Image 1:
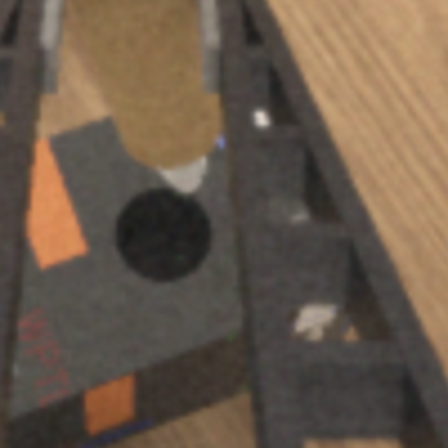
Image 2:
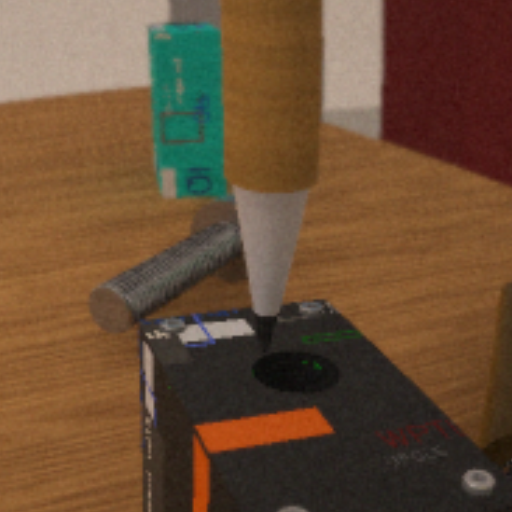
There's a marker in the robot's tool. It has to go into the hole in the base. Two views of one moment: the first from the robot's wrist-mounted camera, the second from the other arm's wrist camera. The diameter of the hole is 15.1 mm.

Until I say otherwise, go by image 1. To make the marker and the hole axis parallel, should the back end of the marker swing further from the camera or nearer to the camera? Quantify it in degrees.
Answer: further, 1°
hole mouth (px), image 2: (296, 371)
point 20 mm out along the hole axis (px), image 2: (302, 258)

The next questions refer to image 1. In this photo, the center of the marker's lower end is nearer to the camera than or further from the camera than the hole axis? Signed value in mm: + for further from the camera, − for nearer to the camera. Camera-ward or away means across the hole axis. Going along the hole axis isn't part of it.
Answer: 6

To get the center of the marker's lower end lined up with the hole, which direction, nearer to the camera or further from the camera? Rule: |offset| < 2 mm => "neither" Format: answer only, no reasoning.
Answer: nearer
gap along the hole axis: 2 mm
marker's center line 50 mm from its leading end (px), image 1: (155, 66)
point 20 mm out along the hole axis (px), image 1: (165, 188)
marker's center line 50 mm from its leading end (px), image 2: (272, 60)
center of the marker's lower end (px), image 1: (191, 196)
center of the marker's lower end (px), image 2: (264, 349)

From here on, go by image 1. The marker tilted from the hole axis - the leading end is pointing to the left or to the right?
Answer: right

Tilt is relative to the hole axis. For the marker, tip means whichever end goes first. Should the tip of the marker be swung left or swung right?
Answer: It should be swung left.
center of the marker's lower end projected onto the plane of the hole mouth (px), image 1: (191, 199)
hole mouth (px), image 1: (163, 233)
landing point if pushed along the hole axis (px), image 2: (264, 357)

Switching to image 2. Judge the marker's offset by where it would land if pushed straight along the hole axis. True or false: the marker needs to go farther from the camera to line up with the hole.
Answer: False

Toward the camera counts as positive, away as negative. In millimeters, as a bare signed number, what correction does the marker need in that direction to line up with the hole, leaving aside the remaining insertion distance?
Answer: 4
